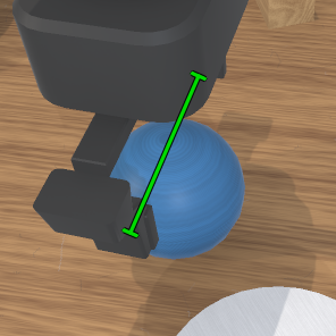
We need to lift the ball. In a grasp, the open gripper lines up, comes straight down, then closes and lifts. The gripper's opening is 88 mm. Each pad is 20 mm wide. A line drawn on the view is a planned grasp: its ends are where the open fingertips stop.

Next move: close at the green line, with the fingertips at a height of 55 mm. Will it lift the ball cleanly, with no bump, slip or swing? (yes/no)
no
